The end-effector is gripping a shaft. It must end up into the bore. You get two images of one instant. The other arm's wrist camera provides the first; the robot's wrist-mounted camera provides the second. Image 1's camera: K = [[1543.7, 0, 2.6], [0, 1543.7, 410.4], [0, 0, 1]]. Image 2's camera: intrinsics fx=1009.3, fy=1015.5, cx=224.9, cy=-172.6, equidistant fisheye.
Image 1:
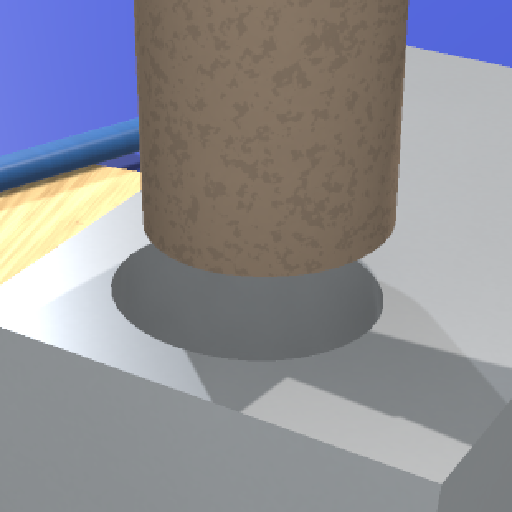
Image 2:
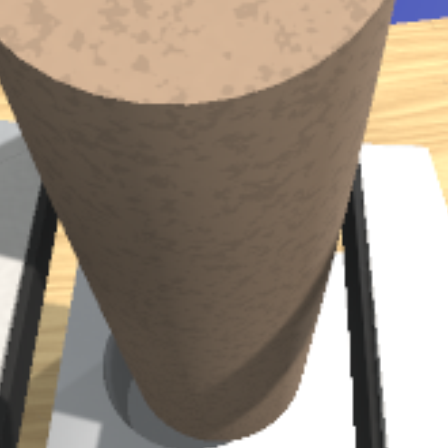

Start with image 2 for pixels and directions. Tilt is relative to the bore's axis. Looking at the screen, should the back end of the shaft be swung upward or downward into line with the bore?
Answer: downward
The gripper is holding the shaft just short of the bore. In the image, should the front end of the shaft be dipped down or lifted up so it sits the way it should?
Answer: up
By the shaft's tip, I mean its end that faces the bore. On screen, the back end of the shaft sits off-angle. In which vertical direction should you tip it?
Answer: Down
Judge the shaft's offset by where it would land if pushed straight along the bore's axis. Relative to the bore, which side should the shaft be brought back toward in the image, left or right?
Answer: Left
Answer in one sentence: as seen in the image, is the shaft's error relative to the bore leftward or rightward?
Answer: Its error is rightward.
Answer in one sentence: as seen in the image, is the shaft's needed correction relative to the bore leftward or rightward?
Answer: Its needed correction is leftward.
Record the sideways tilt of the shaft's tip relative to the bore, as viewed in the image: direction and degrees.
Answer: Right, 2°
